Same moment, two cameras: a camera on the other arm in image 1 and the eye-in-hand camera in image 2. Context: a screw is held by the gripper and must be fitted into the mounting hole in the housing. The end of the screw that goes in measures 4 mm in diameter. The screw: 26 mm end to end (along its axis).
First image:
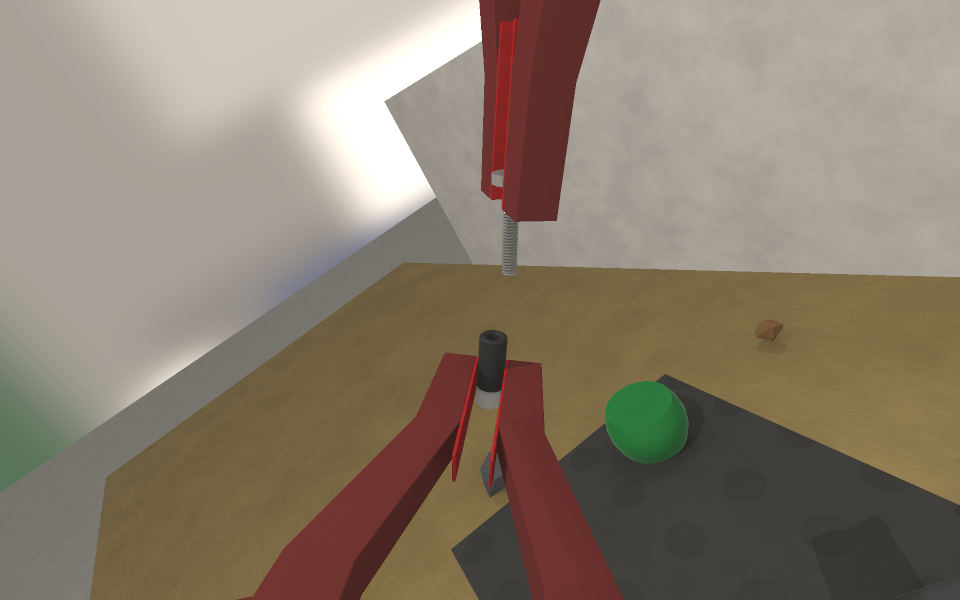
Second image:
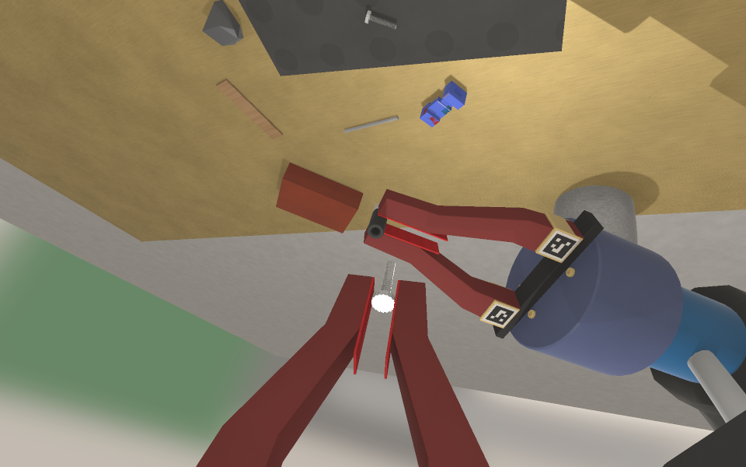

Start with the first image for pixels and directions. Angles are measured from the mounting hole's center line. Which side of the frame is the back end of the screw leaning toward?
Left
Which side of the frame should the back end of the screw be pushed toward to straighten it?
Right
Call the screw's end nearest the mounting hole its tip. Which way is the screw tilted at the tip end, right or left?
Right
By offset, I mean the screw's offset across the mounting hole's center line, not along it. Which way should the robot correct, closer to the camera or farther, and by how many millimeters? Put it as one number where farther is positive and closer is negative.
+10.1 mm
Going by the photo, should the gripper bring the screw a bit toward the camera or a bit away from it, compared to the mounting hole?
A bit away from the camera, 10.1 mm.
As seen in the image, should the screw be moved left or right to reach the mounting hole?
Left
